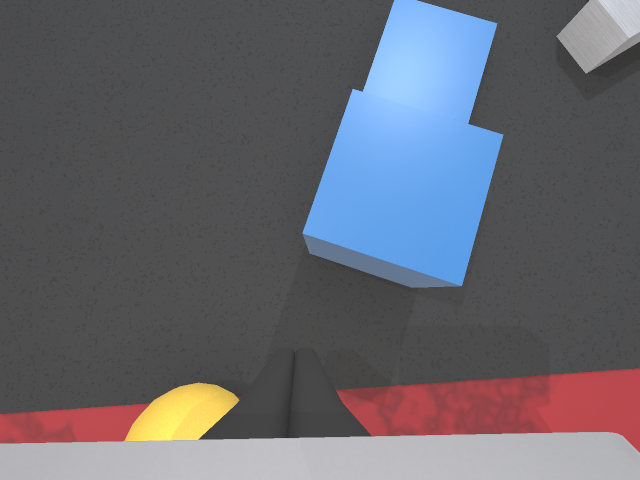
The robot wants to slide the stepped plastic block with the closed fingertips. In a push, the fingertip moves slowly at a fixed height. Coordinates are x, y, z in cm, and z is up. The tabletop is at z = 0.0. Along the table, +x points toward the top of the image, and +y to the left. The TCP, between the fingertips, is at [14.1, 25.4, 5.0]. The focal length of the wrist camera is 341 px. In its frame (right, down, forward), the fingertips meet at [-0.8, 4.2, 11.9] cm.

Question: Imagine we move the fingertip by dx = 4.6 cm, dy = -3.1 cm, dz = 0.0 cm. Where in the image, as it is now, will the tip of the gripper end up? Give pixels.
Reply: [381, 229]

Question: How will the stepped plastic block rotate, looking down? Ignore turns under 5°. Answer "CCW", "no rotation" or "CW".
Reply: no rotation
